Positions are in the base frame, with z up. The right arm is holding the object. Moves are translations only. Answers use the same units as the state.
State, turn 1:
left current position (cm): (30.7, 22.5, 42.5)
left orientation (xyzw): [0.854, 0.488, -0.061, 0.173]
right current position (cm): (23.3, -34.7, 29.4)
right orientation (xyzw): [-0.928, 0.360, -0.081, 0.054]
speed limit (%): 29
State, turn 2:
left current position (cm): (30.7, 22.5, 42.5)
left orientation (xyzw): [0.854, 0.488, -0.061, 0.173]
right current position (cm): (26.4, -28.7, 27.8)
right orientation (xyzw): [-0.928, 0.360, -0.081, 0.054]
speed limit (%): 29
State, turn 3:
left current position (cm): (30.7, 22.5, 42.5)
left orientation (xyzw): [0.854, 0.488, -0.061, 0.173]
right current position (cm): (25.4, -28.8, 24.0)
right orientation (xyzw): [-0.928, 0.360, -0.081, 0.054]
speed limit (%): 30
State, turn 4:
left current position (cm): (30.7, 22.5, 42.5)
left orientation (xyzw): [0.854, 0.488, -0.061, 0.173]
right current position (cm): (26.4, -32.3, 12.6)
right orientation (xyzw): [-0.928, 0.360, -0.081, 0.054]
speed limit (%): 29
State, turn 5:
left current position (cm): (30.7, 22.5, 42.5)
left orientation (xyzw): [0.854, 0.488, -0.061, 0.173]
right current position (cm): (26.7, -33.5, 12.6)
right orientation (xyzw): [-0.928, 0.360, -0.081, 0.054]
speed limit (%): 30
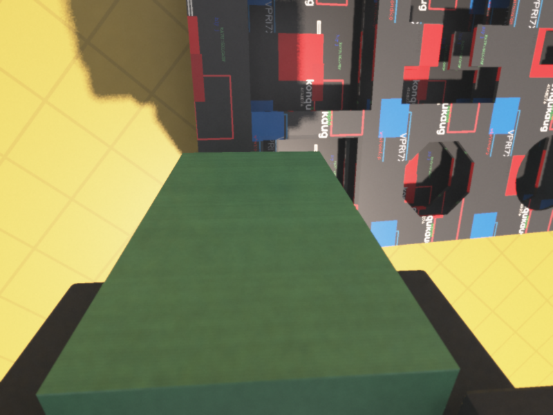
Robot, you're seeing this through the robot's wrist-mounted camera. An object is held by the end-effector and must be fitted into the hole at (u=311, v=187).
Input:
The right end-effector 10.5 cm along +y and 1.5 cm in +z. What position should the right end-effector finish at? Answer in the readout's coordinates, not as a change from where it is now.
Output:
(26.7, -23.0, 14.1)
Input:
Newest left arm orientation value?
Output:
[0.854, 0.488, -0.061, 0.173]
